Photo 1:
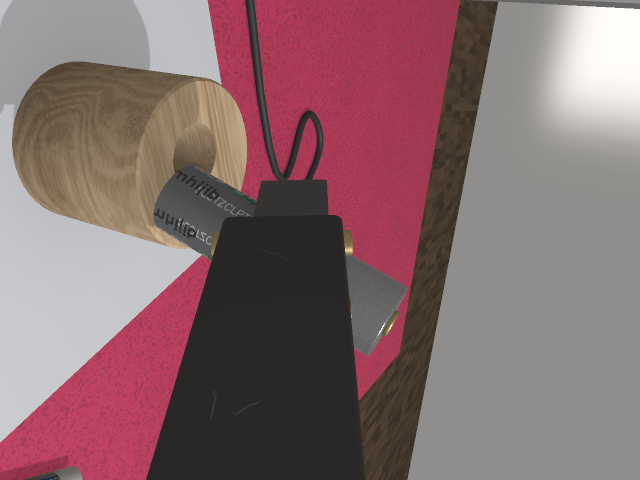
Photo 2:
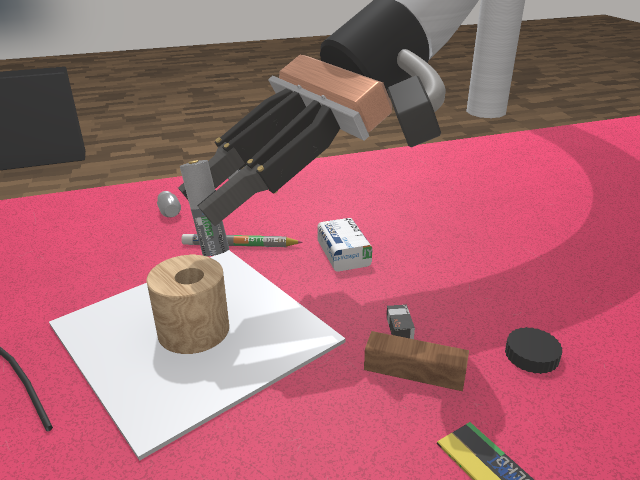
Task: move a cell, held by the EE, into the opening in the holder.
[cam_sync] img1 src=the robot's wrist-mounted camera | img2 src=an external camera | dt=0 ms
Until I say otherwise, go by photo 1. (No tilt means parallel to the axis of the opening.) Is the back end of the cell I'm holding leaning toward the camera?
No.

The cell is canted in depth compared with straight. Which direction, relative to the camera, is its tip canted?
Toward the camera

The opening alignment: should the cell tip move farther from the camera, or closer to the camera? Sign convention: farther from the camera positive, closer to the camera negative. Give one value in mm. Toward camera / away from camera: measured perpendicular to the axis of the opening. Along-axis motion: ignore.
20.2

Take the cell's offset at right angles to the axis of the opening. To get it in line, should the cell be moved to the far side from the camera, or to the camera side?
To the far side from the camera, 20.2 mm.

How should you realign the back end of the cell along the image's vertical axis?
Tilt it up

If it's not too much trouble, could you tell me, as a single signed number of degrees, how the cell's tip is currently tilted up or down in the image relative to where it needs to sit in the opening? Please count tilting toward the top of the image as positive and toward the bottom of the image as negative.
+16°
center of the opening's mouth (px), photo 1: x=195, y=156
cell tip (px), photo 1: x=177, y=196
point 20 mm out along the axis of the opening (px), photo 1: x=246, y=166
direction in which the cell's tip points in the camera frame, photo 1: [-0.85, -0.49, 0.21]
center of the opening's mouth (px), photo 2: x=189, y=276
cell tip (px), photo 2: x=216, y=252
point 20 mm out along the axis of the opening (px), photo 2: x=185, y=253
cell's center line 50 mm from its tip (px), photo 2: x=200, y=189
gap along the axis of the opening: 12.2 mm
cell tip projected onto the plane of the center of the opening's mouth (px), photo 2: x=217, y=265
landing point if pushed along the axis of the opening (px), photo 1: x=145, y=189
